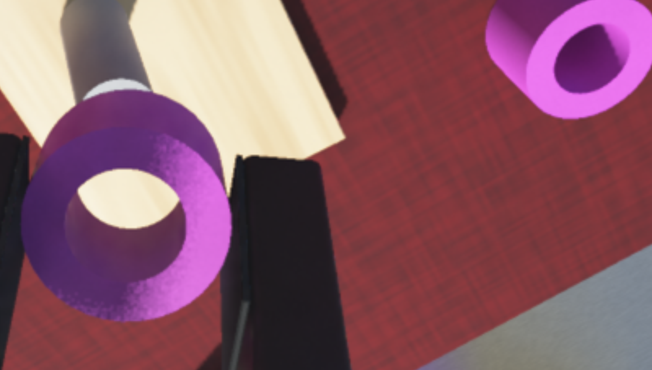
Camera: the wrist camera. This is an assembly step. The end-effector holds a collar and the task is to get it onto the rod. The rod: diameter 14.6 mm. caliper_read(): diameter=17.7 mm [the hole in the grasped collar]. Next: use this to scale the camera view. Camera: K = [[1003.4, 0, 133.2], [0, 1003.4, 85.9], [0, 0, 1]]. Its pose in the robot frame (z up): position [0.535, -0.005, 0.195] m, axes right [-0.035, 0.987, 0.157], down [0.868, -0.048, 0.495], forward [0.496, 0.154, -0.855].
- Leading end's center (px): (129, 177)
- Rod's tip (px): (118, 114)
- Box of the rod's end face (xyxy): [78, 79, 158, 148]
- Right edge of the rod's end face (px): (157, 103)
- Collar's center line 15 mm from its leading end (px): (126, 214)
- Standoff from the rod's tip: 19.9 mm
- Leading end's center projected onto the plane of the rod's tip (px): (112, 114)
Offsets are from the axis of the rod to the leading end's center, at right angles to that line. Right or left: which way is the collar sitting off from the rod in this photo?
left
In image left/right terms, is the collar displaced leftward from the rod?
Yes
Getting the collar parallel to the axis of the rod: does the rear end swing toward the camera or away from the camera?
Away
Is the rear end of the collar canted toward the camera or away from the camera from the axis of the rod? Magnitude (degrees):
Toward, 16°
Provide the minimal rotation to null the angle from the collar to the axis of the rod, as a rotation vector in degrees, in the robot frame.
[-11, 14, 0]
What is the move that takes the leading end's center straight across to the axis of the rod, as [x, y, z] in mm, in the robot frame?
[0.0, 1.0, 0.0]
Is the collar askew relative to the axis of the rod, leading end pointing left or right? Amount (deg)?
Right, 7°
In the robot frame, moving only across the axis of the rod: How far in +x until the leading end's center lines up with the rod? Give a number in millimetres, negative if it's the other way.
0.0
